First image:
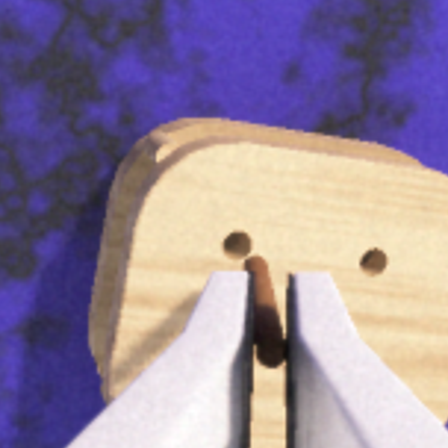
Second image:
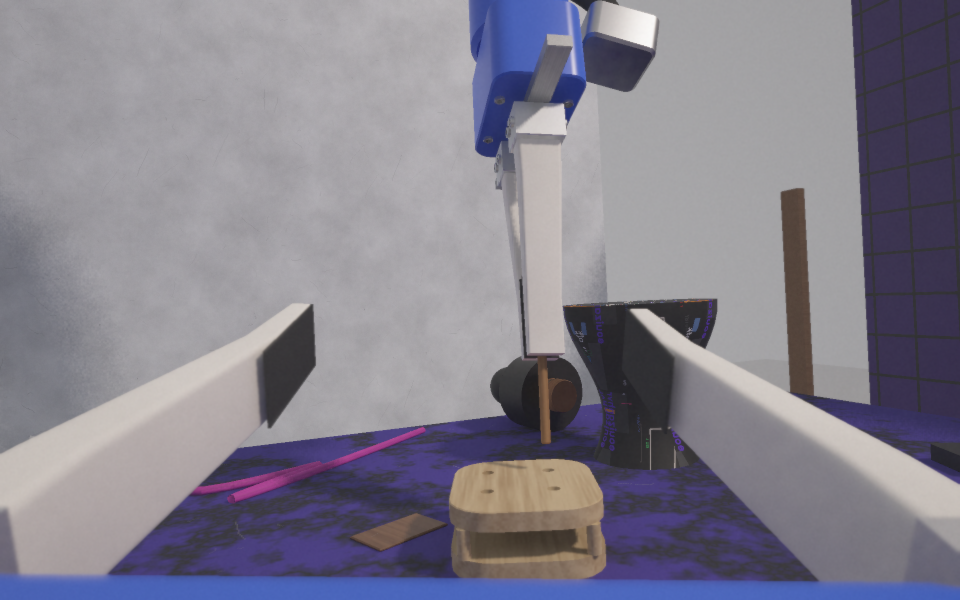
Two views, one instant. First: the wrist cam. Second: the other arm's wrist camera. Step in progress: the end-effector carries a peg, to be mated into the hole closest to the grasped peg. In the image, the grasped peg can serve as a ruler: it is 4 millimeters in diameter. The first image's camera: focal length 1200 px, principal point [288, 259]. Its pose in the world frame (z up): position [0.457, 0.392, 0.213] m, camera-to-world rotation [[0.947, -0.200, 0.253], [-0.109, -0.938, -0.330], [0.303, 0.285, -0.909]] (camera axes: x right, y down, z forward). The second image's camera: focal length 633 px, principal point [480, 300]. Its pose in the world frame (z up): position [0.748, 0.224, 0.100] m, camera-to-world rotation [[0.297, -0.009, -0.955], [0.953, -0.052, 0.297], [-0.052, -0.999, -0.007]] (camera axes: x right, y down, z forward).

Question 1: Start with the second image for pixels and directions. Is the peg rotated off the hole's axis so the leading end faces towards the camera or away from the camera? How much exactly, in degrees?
14 degrees towards

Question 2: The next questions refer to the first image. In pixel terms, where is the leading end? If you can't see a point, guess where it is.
[255, 266]

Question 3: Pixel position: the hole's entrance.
[237, 245]

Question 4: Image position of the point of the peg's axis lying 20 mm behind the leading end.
[261, 298]

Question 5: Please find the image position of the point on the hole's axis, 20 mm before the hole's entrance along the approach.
[271, 281]

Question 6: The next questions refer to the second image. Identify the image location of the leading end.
[546, 444]

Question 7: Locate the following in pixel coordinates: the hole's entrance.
[548, 470]

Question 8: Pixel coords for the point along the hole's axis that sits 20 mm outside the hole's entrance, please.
[545, 422]

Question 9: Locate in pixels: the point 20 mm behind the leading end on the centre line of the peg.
[543, 396]

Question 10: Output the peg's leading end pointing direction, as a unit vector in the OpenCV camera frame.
[0.02, 0.97, -0.23]

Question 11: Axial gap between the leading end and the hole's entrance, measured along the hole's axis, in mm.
11.0 mm

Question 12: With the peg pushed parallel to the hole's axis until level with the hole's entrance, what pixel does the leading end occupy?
[547, 470]

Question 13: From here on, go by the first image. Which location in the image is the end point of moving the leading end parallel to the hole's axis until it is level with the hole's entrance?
[236, 247]
